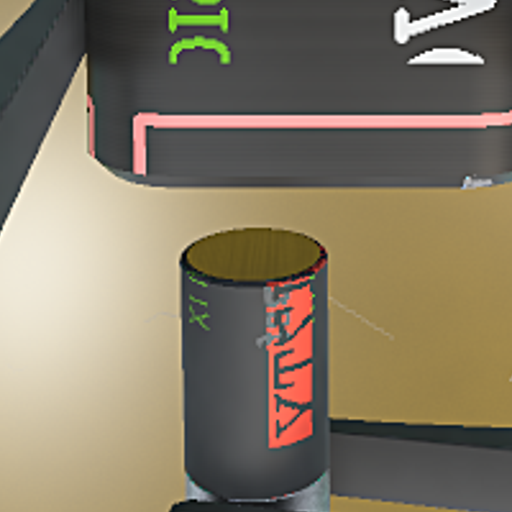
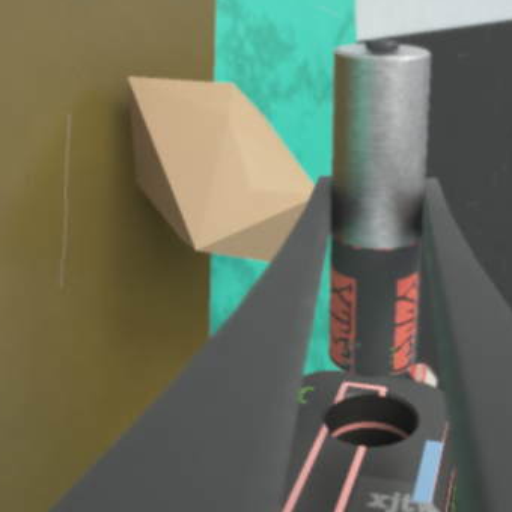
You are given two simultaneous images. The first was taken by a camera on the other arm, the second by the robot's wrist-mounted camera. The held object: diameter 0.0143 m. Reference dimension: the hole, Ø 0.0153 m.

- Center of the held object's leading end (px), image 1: (253, 252)
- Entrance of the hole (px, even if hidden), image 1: (255, 141)
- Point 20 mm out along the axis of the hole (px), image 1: (256, 338)
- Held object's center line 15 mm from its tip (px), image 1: (256, 398)
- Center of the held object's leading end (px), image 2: (372, 355)
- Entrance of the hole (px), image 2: (370, 417)
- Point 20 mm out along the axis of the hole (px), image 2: (373, 306)
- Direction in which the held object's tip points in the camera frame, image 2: [-0.03, 0.97, 0.26]
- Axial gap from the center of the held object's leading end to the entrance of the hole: 11.2 mm
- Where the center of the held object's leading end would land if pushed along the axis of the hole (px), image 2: (370, 416)
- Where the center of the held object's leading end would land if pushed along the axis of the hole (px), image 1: (252, 141)
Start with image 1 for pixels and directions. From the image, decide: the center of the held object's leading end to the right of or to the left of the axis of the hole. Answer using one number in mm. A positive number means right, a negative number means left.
-0.2
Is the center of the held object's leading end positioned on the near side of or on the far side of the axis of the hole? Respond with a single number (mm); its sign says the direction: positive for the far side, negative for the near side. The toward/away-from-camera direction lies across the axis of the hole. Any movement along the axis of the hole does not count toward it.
0.0
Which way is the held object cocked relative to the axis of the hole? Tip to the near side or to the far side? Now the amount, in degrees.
1 degree to the far side
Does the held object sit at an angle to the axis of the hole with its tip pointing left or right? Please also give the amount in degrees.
0 degrees
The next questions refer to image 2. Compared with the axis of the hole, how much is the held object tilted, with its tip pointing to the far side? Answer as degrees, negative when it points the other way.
1
